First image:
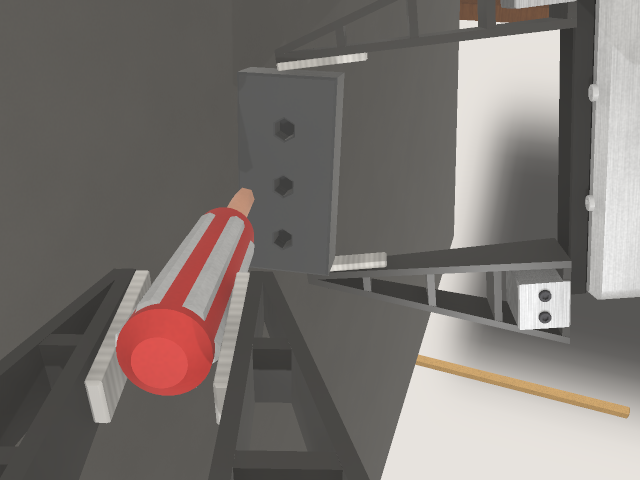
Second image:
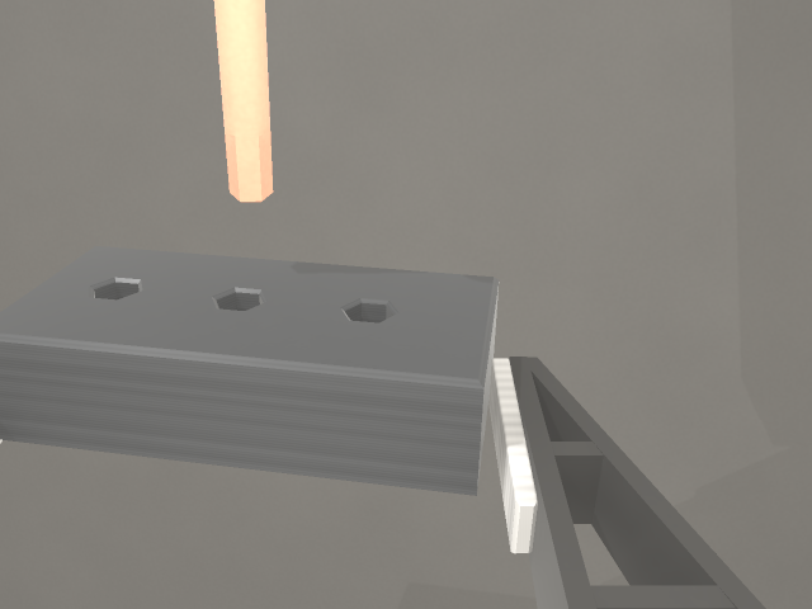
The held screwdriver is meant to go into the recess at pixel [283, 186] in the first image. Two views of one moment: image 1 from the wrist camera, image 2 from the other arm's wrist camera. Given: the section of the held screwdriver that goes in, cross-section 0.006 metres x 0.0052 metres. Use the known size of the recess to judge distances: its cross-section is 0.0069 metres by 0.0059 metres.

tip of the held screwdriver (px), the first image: (244,196)
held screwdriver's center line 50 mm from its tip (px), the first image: (219,246)
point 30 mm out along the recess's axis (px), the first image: (258,216)
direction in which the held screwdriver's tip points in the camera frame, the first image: [0.00, -0.29, 0.96]
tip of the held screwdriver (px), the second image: (251,194)
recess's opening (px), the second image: (239,298)
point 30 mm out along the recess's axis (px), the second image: (219,73)
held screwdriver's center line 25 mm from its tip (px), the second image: (240,12)
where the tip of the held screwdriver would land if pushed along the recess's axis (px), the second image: (257,272)
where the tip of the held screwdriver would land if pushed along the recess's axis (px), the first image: (255,185)
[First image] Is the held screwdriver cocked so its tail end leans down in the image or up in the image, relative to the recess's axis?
up
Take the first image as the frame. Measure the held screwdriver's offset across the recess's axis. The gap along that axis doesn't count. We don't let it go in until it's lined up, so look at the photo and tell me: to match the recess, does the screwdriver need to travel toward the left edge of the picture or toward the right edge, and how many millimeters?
Toward the right edge, 9 mm
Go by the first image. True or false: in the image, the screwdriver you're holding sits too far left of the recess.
True
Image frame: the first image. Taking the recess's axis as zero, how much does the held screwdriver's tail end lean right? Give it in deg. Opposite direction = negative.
10
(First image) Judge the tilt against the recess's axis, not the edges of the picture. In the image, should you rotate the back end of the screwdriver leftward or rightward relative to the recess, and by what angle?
Leftward, 10°
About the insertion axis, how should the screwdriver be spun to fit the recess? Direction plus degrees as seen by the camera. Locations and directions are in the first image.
CW 17°
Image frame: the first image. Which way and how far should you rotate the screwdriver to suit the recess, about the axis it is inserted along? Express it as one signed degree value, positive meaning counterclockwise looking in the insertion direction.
-17°
